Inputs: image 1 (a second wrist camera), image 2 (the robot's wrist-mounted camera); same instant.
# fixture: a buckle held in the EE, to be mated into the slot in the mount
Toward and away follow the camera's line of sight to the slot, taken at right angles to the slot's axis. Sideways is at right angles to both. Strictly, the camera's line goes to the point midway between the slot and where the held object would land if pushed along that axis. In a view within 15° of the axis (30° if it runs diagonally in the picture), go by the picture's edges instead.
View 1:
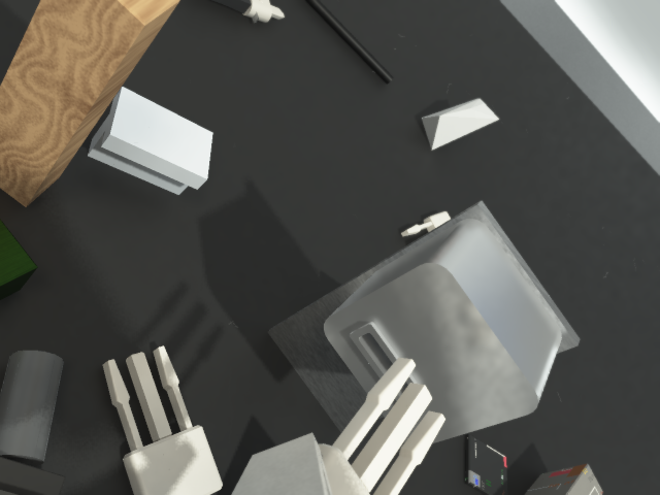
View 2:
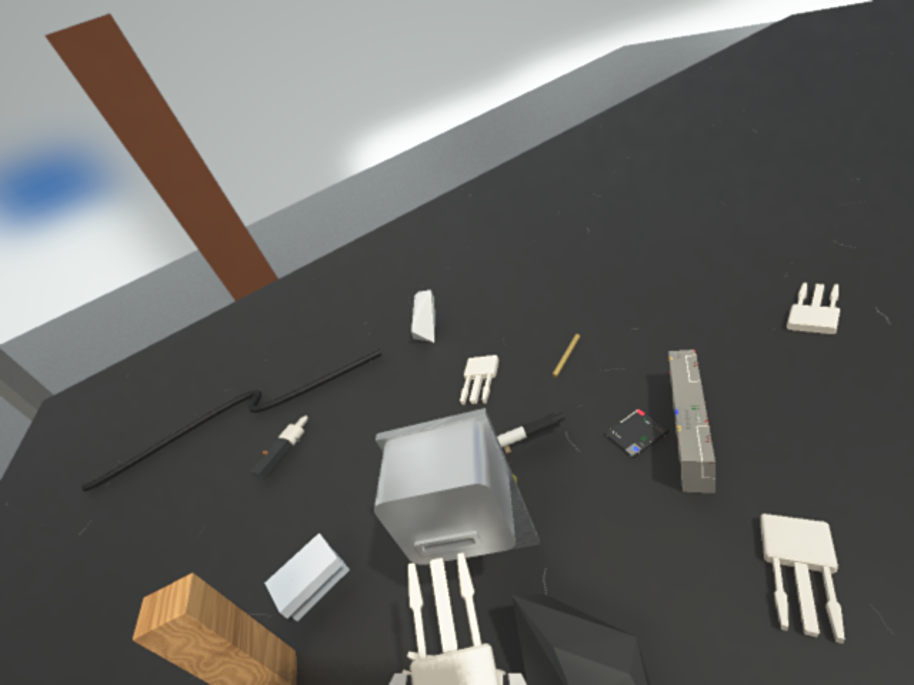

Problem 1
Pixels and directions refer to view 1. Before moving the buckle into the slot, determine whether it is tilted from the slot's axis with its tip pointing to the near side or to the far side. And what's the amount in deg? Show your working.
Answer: If it were straight, the buckle would be seen about 43° from end-on
It's seen about 60° from end-on
Its rear end leans 60 - 43 = 17° to the far side, so its tip points to the near side
Answer: Near side, 17 degrees

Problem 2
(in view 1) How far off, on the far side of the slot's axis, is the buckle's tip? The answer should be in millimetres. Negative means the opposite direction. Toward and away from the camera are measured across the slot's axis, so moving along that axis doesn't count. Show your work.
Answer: View 1: tip at (422, 389), slot at (387, 367)
View 2: tip at (436, 560), slot at (448, 545)
Let g be the gap along the axis, d the offset away from view 1's camera, and s the offset to the right in view 1
s ≈ 10.9 mm
In view 1 it looks -1.2 mm out along the axis: 0.69 g + 0.73 d - 0.03 s = -1.2
In view 2 it looks -4.5 mm across the axis (right is positive): 0.69 d + 0.72 s = -4.5
Solving: g = 17.7 mm, d = -17.9 mm
Answer: -17.9

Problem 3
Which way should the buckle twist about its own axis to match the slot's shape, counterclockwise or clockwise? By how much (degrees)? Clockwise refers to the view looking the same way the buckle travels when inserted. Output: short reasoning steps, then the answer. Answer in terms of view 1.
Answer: Across its tip, its midline runs from (404, 358) to (438, 418)
Matched to the slot, that would run from (395, 358) to (448, 419)
So it's rolled about 18° clockwise
Answer: Counterclockwise, 18 degrees

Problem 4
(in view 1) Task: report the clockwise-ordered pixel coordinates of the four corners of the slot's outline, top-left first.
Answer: (357, 338), (369, 332), (417, 397), (403, 402)

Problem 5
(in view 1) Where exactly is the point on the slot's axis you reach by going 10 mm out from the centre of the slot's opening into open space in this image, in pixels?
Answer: (372, 386)

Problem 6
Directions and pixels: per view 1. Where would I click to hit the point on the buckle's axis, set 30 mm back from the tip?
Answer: (355, 486)

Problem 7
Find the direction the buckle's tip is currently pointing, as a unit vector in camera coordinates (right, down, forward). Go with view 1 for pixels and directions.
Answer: [0.59, -0.59, 0.56]

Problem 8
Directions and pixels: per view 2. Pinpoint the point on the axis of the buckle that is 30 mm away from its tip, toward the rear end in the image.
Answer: (450, 654)

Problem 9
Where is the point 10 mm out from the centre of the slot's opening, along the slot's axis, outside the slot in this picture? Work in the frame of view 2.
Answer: (447, 568)

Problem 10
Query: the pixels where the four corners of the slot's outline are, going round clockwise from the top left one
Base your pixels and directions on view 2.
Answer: (420, 546), (472, 537), (476, 543), (424, 553)

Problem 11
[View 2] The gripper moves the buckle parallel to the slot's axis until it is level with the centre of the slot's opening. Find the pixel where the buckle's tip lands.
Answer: (437, 517)

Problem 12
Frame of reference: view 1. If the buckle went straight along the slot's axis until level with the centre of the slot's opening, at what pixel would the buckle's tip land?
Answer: (446, 351)

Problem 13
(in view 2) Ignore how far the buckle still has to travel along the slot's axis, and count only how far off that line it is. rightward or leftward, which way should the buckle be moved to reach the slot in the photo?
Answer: rightward

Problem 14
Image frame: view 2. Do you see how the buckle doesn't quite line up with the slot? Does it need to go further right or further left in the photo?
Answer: It needs to go further right.
